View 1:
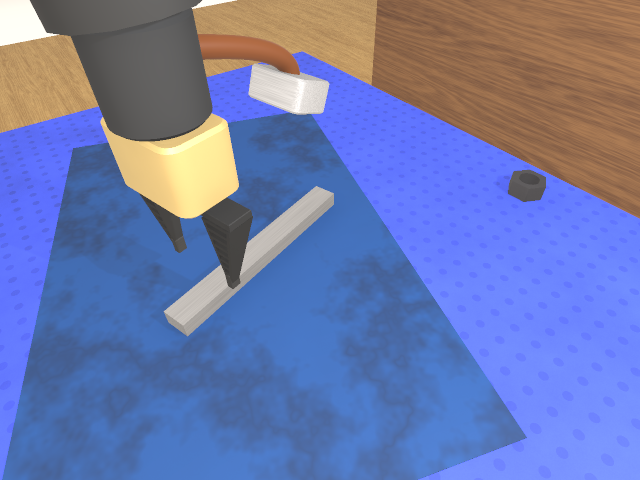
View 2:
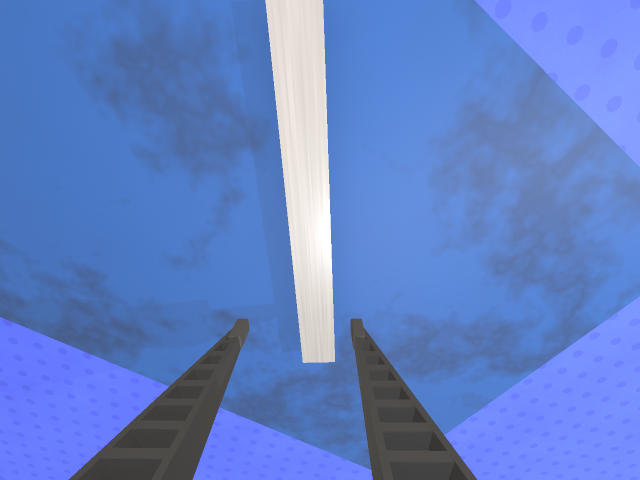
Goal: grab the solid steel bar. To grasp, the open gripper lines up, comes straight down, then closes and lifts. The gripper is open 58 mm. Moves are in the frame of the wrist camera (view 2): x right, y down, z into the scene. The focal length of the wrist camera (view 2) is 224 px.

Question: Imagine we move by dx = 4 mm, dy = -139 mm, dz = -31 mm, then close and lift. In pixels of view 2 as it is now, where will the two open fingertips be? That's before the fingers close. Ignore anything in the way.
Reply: (236, 31) and (370, 27)

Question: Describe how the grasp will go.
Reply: It swings in the fingers, since they grip too far from its center of mass.

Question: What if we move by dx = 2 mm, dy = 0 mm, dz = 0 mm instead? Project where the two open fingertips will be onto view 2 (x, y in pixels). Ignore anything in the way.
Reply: (252, 324) and (353, 323)

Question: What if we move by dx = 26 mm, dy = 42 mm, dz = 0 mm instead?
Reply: (294, 397) and (395, 398)

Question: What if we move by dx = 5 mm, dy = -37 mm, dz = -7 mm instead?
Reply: (254, 260) and (362, 260)

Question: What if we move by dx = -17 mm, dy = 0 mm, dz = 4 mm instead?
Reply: (222, 322) and (320, 322)
